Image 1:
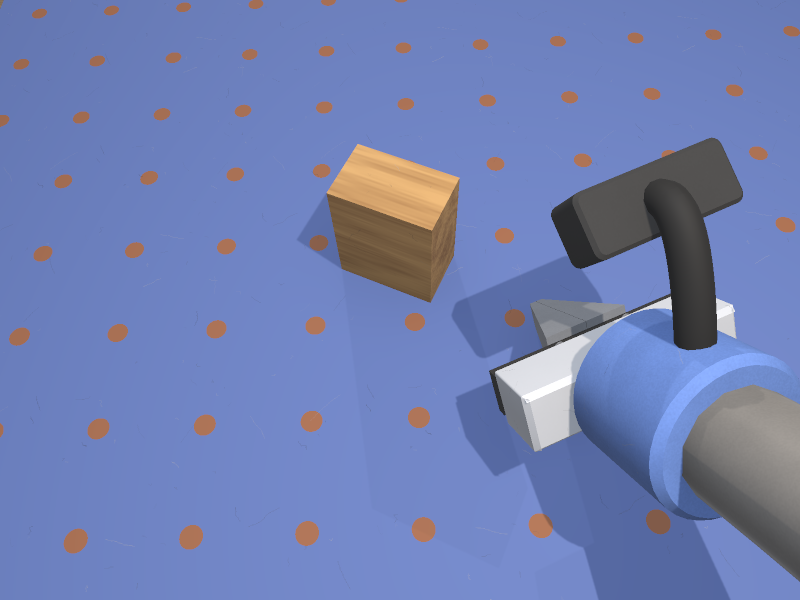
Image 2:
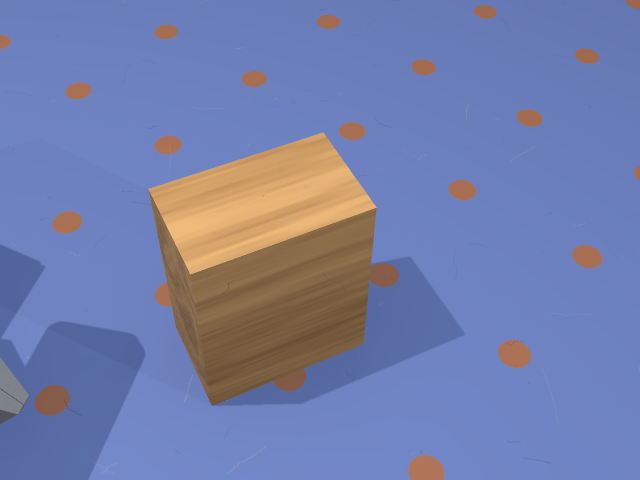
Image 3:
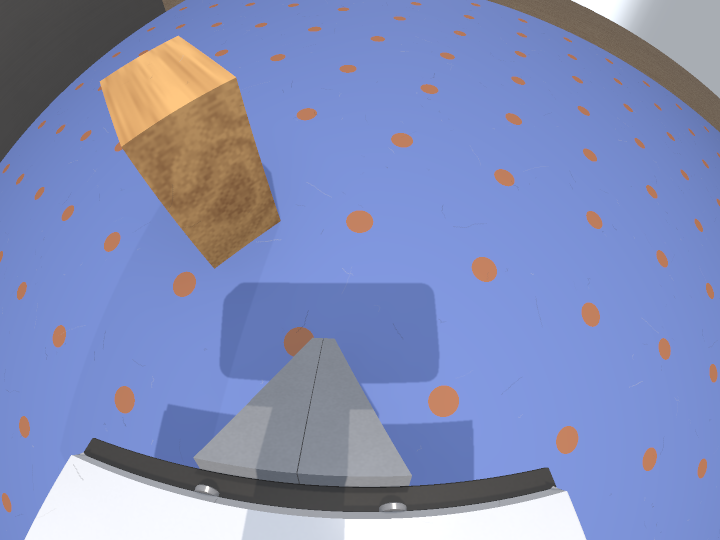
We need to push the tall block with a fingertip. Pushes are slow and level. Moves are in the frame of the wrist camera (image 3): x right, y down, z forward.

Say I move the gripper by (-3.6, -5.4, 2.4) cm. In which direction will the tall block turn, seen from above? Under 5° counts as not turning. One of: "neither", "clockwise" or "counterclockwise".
counterclockwise

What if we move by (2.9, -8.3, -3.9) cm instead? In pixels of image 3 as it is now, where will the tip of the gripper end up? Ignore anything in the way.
(435, 37)

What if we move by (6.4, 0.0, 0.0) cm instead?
(513, 348)
